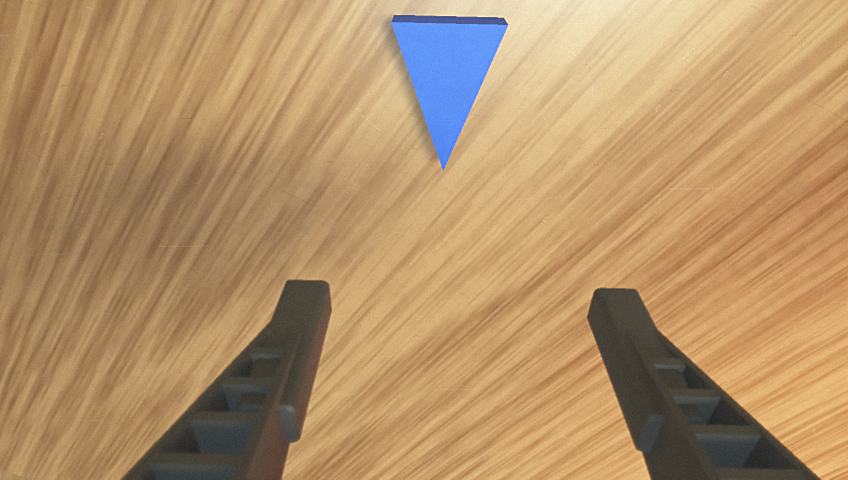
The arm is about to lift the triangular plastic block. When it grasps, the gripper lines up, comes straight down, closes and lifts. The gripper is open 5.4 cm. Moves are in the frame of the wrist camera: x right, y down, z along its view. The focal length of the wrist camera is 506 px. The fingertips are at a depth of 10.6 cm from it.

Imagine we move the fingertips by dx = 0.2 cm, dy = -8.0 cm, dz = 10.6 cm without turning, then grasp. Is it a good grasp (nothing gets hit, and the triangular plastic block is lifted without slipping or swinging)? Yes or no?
No

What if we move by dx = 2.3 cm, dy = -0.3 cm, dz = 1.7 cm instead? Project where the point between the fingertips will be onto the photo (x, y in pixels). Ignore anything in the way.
(550, 279)

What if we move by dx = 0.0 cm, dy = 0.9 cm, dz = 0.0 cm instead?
(460, 343)

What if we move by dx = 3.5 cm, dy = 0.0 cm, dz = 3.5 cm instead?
(578, 285)

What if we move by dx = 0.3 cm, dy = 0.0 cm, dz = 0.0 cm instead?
(473, 299)

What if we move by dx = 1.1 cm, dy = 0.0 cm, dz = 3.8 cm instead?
(490, 284)

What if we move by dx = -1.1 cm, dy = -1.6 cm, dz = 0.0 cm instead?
(407, 221)

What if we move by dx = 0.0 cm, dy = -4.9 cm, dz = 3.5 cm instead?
(451, 109)
